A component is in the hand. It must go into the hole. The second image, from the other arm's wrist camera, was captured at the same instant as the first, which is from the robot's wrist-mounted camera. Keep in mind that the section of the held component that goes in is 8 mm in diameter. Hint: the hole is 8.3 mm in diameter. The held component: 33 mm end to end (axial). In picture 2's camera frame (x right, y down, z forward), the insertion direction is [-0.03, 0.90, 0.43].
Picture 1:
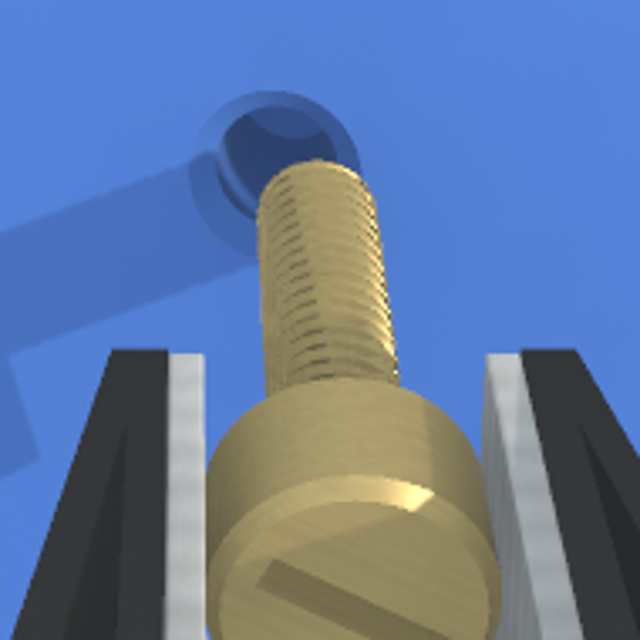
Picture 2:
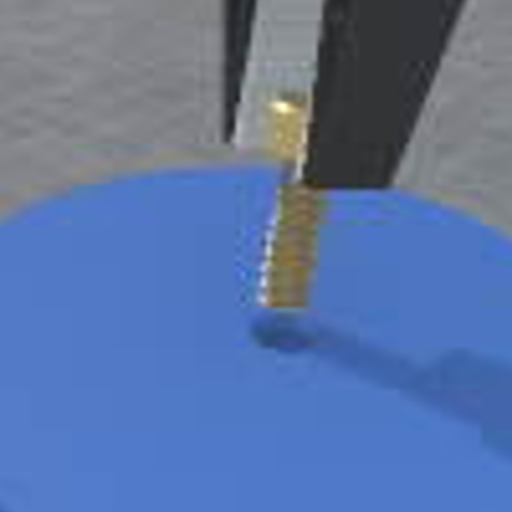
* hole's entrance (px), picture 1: (275, 176)
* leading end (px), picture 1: (316, 209)
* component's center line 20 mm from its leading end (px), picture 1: (337, 429)
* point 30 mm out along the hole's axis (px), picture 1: (231, 400)
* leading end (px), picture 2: (281, 303)
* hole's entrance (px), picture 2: (286, 331)
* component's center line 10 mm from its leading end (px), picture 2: (292, 244)
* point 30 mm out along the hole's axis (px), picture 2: (298, 162)
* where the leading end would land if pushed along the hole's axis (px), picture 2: (279, 320)
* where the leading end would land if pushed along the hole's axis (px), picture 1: (319, 190)
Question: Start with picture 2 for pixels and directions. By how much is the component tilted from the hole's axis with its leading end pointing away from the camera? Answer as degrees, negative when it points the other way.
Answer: -12.9
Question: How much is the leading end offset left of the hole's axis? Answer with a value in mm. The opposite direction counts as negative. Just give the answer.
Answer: 1.1
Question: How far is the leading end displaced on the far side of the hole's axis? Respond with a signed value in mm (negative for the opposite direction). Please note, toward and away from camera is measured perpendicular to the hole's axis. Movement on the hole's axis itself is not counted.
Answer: 2.9
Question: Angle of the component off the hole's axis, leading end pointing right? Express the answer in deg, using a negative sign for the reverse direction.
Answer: -6.1
